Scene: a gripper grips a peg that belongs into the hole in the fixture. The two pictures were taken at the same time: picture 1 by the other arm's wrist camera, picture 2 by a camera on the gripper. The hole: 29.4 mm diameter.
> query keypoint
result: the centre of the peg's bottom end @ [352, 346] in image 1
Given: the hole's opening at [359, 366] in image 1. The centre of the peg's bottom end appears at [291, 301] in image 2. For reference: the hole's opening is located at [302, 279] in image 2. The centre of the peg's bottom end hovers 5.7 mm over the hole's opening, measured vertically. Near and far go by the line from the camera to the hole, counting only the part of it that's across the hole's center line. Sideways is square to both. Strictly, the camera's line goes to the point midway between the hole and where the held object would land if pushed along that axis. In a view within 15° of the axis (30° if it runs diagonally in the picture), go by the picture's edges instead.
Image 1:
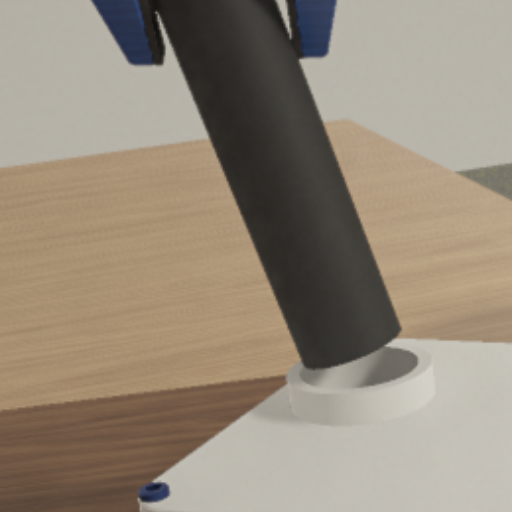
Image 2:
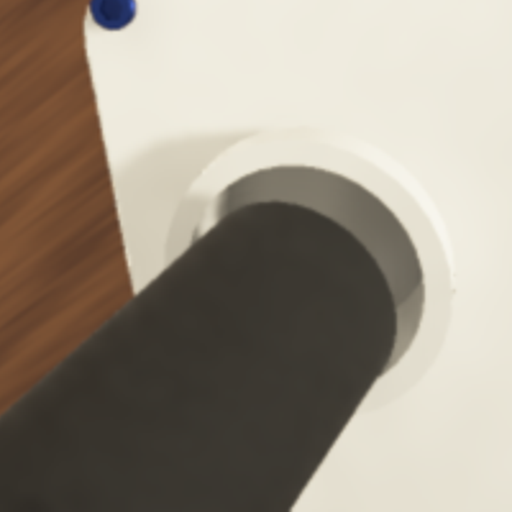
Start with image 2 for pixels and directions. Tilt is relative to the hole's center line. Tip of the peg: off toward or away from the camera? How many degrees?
Toward, 11°

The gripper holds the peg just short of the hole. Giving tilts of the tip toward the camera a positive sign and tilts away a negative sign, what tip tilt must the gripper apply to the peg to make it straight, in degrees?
-11°

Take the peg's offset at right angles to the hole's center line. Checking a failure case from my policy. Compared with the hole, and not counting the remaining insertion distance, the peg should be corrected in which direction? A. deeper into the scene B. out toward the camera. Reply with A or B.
B

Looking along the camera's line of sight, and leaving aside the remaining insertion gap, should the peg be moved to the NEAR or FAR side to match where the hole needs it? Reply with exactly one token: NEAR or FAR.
NEAR

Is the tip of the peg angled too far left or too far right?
Too far right

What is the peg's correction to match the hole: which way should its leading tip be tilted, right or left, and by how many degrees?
Left, 8 degrees

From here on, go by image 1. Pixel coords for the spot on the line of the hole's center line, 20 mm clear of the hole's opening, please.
[349, 288]

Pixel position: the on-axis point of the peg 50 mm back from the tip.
[274, 150]

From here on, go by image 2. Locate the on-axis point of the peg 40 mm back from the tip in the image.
[148, 466]

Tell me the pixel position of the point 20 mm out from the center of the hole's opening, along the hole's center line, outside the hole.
[278, 334]

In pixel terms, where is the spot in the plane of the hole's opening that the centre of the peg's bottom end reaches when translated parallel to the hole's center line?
[298, 286]

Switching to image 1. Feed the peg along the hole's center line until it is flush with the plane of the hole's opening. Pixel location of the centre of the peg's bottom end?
[355, 367]
